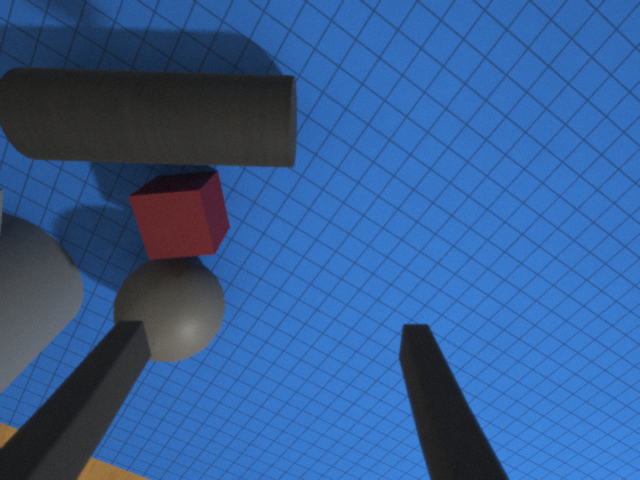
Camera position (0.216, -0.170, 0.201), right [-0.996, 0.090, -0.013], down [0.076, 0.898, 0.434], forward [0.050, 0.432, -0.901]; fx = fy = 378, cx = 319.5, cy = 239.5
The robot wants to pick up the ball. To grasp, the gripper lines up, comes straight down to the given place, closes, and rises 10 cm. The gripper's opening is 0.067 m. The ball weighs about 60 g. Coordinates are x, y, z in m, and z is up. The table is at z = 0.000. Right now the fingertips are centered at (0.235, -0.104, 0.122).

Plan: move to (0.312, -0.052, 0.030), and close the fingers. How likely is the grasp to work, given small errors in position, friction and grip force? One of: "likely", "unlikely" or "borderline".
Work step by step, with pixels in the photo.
Open fingertips: (110, 308) and (231, 310)
Their height above the table: 0.030 m
Way in: clear.
The fingers overlap it by 0.028 m from their tips.
Width at the pads: 0.057 m
Once gripped, the pads press on it head-on.
Weight: about 60 g
Center of mass: (172, 307), 0.001 m horizontally from the middle of where it's gripped
The pads can hold that.
Answer: likely
